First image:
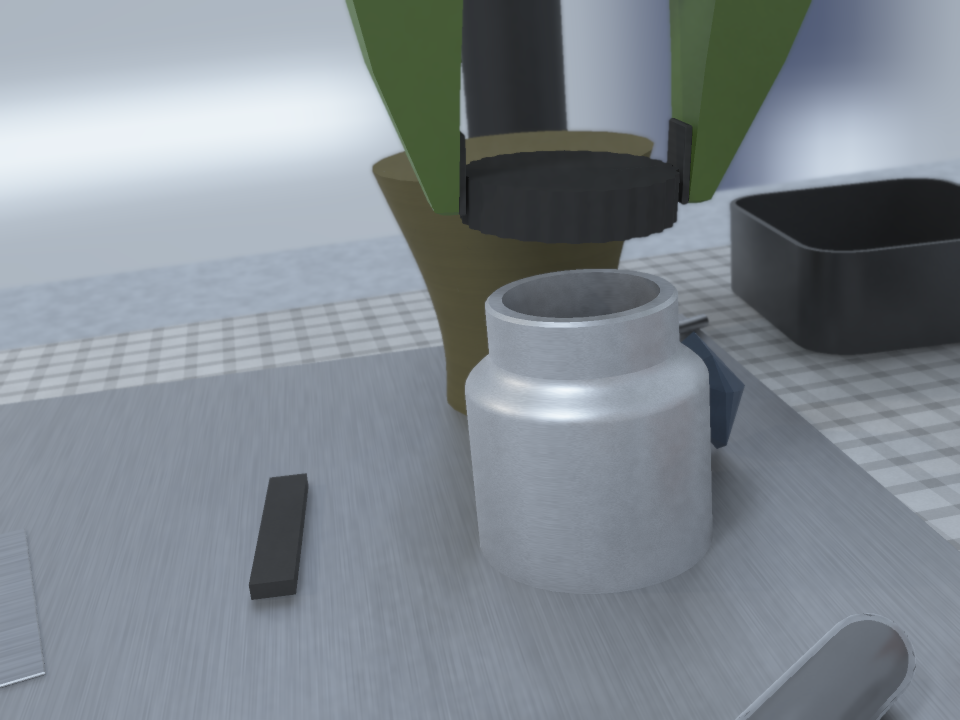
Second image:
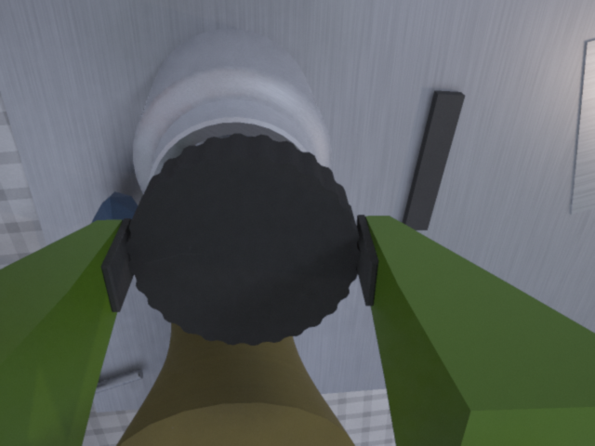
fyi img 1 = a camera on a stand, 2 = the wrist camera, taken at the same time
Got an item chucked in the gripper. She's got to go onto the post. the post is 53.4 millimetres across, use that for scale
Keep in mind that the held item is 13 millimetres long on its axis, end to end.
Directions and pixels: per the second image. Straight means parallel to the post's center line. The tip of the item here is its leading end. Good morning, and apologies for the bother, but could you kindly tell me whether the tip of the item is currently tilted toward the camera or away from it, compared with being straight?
Away
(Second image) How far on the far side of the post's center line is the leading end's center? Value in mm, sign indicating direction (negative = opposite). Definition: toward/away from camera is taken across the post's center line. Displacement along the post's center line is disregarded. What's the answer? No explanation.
-2.6
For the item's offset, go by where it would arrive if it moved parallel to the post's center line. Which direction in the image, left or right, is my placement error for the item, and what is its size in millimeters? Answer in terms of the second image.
Right, 2.7 mm
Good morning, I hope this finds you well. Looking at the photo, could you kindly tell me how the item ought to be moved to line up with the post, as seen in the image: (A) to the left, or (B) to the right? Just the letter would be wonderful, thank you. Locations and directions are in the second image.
A
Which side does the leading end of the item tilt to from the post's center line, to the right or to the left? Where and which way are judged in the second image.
Right
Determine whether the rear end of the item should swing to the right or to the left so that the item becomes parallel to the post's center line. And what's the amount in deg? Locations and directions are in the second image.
Right, 4°
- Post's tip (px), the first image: (580, 293)
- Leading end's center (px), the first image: (567, 216)
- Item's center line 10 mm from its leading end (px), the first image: (568, 179)
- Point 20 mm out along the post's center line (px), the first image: (575, 222)
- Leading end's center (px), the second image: (247, 233)
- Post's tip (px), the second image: (236, 200)
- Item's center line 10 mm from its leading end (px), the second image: (245, 255)
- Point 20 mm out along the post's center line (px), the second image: (237, 237)
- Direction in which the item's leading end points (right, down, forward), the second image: [-0.04, -0.53, 0.85]
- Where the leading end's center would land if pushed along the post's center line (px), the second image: (244, 192)
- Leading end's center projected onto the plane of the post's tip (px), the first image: (573, 297)
